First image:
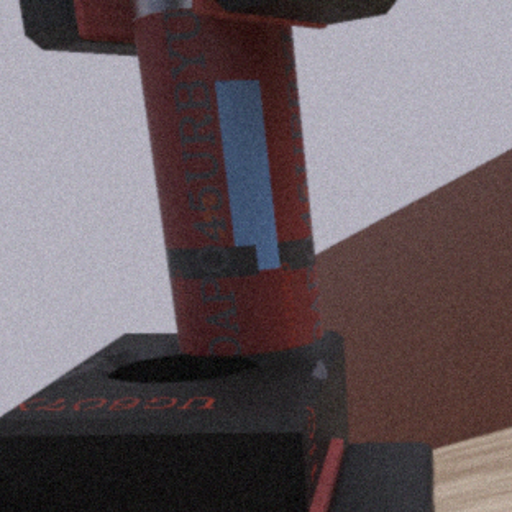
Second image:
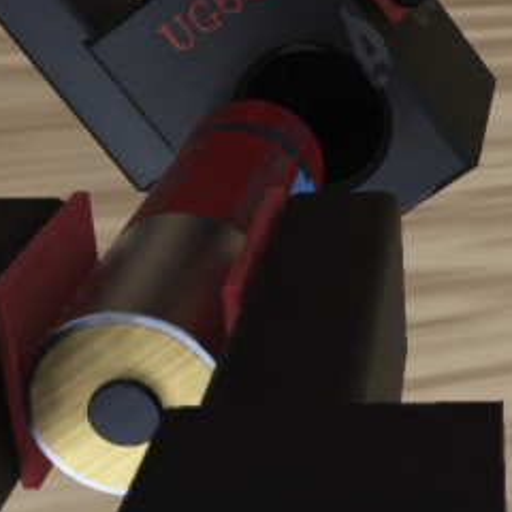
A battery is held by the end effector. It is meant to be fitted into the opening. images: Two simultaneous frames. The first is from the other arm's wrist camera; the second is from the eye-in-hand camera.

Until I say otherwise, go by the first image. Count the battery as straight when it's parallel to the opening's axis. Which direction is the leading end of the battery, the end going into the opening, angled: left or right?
right
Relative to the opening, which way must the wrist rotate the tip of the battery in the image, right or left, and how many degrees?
Left, 2.3 degrees
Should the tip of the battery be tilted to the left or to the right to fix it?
The tip should be tilted to the left.
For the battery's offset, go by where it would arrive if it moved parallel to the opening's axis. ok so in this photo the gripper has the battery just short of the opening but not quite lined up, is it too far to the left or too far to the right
too far to the right
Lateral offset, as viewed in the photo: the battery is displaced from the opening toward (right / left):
Right
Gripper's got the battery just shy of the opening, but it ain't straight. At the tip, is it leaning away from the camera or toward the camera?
Toward
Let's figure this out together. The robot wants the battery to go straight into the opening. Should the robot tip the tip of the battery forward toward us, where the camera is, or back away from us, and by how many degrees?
Back away from us, 3.1 degrees.
